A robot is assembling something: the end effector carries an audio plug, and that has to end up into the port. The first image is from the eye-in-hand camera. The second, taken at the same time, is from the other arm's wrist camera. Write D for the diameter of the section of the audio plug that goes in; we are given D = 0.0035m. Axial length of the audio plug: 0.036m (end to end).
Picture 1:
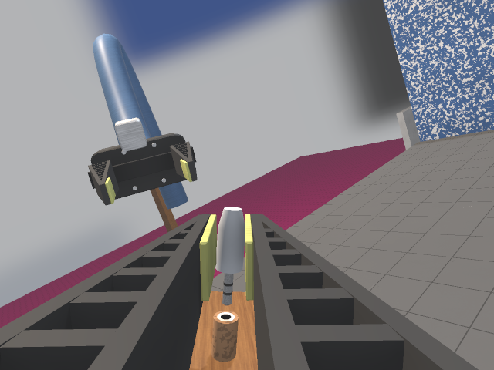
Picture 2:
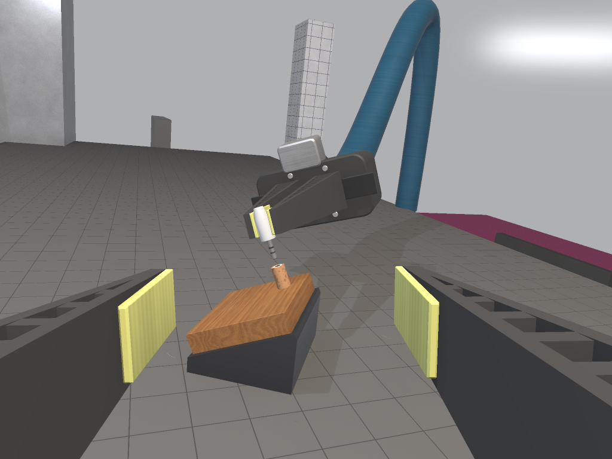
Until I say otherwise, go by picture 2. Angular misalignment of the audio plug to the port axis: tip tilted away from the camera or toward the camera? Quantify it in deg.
0°
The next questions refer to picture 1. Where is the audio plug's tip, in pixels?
(226, 304)
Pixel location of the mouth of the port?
(226, 316)
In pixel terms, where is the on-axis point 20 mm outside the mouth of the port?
(229, 265)
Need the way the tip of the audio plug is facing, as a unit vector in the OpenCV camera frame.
[-0.07, 0.99, 0.14]
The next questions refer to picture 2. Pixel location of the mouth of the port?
(277, 265)
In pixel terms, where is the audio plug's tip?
(275, 258)
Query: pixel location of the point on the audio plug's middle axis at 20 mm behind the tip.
(265, 230)
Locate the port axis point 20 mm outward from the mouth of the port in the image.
(268, 237)
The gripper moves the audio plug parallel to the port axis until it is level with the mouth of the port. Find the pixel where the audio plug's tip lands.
(277, 265)
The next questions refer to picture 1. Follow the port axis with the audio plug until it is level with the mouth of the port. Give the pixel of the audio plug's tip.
(226, 316)
